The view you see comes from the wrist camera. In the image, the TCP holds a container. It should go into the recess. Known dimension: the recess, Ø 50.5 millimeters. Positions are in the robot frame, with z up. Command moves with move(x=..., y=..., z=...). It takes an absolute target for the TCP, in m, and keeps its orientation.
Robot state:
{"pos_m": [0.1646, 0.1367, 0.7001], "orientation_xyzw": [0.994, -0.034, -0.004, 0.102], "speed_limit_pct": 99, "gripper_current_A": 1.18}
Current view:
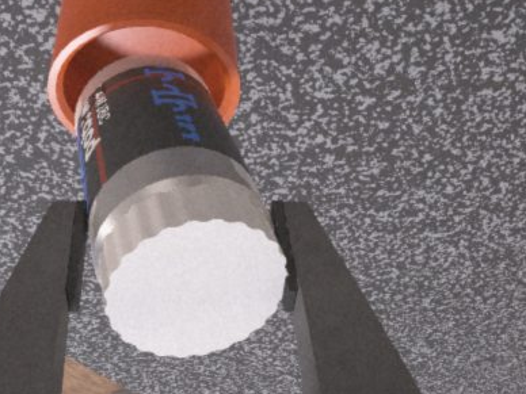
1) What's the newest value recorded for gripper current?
1.18 A
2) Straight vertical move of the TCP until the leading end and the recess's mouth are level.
move(x=0.1646, y=0.1367, z=0.6925)
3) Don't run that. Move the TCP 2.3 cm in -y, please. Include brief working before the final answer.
Now at [0.1646, 0.1367, 0.7001]
Move by [0.0000, -0.0230, 0.0000]
x: 0.1646 + 0.0000 = 0.1646
y: 0.1367 - 0.0230 = 0.1137
z: 0.7001 + 0.0000 = 0.7001
So: move(x=0.1646, y=0.1137, z=0.7001)
